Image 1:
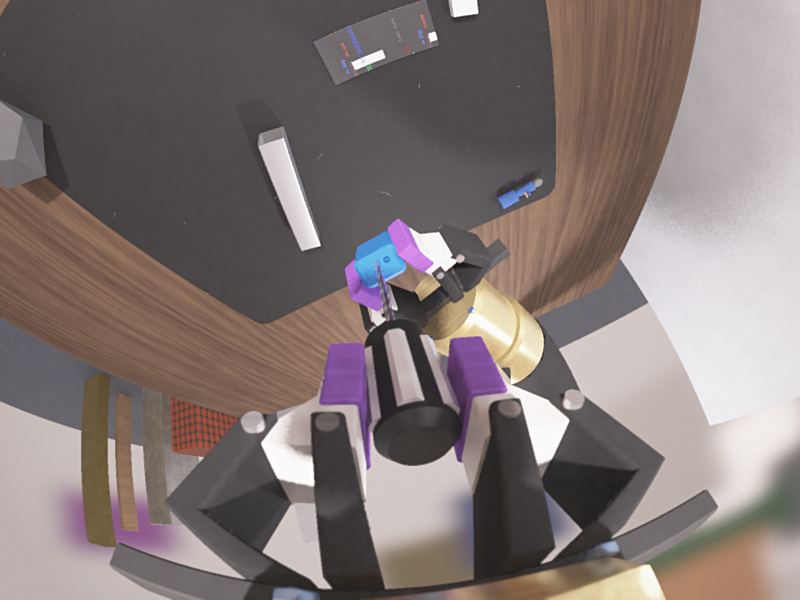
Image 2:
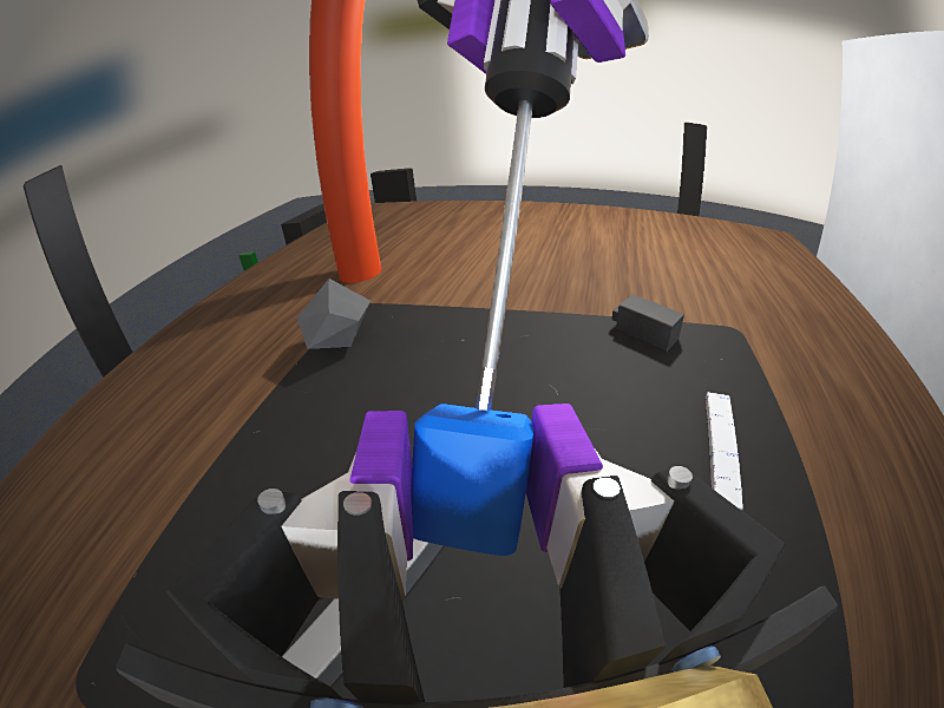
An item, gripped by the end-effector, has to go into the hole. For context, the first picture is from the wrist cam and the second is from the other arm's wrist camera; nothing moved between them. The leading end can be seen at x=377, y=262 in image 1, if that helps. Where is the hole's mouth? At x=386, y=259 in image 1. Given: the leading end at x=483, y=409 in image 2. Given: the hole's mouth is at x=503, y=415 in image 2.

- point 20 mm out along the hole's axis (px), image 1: x=388, y=274
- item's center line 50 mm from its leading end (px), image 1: x=387, y=307
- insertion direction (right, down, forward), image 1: [-0.07, -0.43, 0.90]
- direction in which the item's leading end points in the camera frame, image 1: [-0.14, -0.43, 0.89]
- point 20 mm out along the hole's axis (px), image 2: x=512, y=327
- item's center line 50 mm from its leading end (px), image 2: x=514, y=194
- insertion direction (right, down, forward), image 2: [-0.09, 0.99, 0.05]
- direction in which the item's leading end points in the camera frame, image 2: [-0.14, 0.98, 0.10]
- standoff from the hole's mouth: 0.5 mm
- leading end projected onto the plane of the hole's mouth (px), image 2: x=482, y=411
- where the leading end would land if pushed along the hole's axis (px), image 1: x=377, y=261
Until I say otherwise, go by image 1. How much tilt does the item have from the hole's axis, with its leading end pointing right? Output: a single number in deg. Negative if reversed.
-4
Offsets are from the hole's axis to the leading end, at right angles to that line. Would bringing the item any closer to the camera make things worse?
No
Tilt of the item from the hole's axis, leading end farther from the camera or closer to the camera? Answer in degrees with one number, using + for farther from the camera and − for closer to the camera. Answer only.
-1
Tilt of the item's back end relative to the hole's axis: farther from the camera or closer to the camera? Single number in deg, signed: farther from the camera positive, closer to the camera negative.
+1
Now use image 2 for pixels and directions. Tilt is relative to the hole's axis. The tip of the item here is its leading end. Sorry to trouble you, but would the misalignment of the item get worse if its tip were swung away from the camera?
Yes
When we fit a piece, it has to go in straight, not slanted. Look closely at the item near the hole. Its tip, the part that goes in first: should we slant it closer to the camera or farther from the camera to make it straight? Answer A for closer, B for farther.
A
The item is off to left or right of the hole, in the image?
Left
